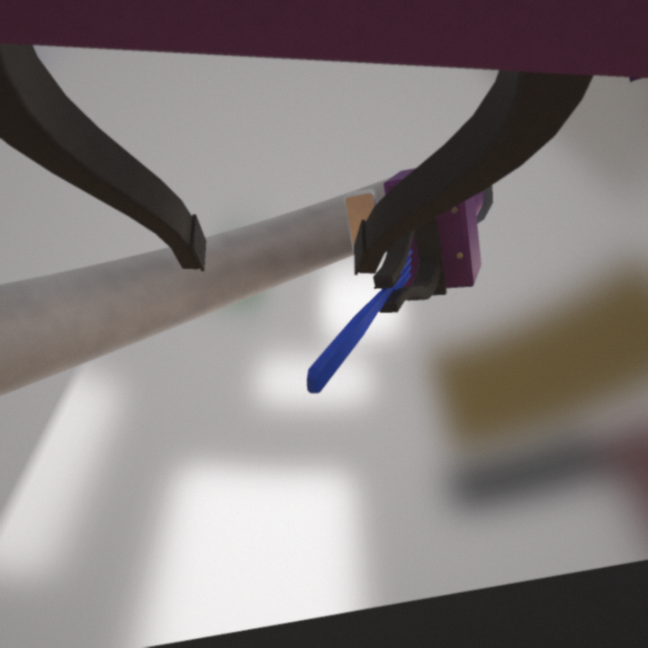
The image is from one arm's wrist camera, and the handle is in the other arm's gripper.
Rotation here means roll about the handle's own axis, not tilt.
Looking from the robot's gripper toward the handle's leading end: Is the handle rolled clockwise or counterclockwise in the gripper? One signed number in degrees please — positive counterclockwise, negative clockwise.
11

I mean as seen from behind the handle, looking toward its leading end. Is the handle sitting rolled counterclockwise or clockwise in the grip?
counterclockwise

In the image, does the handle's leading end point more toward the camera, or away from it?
toward

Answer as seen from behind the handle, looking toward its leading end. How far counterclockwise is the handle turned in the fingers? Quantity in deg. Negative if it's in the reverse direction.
11

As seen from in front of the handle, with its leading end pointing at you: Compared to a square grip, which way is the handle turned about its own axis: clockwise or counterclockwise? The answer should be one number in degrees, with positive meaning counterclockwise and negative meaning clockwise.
-11
